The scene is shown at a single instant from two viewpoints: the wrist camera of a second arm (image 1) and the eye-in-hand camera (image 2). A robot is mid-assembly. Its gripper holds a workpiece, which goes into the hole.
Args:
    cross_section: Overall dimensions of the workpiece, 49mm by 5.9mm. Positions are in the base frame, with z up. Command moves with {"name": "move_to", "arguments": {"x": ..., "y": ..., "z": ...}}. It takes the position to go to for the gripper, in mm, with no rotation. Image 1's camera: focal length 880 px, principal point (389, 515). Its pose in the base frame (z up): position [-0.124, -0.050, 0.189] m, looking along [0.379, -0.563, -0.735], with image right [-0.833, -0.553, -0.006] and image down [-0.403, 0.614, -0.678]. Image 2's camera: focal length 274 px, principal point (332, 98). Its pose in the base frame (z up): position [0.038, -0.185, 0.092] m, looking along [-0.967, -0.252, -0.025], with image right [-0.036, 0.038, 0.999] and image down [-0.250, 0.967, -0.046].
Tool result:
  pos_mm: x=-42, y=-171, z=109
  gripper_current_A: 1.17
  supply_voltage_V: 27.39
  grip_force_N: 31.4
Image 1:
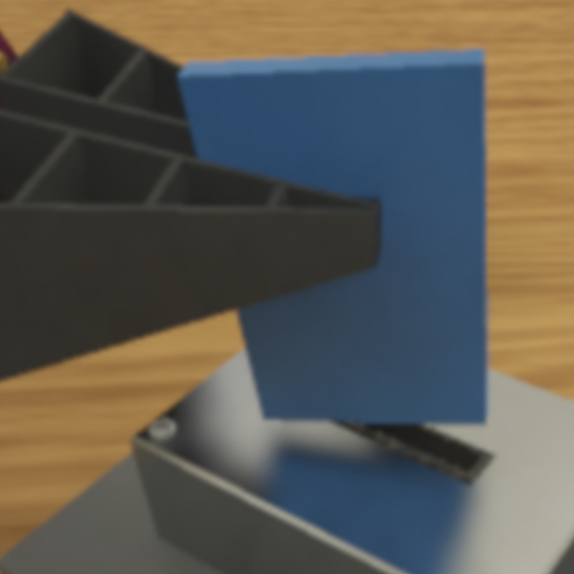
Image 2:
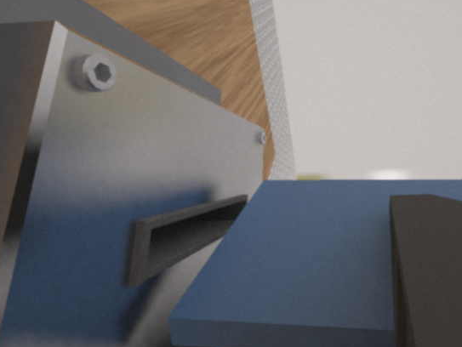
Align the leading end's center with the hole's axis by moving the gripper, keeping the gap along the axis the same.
{"name": "move_to", "arguments": {"x": -41, "y": -174, "z": 109}}
